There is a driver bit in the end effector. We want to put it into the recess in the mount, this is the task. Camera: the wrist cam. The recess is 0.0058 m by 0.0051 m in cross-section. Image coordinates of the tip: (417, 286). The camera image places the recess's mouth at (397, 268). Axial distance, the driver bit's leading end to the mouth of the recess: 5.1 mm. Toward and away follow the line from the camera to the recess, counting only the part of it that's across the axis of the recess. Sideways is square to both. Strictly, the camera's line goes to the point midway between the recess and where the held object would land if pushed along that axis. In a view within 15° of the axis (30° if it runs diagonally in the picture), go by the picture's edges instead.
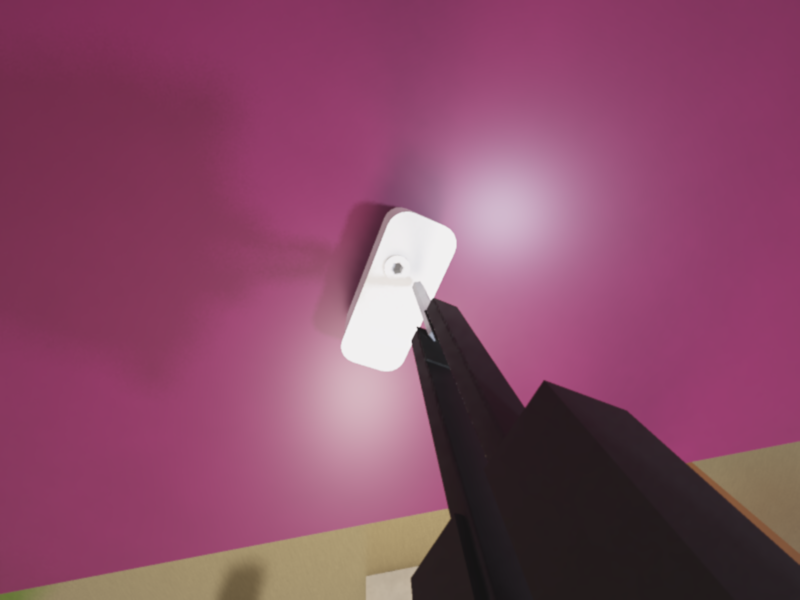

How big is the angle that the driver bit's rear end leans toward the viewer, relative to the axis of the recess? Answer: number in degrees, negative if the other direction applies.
0.1
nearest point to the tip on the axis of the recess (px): (398, 271)
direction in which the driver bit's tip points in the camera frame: [-0.07, -0.34, 0.94]
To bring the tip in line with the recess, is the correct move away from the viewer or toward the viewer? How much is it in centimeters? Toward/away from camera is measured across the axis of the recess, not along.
toward, 1.00 cm
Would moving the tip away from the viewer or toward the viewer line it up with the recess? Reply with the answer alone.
toward
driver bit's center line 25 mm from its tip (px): (425, 306)
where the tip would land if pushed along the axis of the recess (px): (416, 283)
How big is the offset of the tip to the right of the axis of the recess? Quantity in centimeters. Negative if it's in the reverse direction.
0.53
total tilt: 1.1°
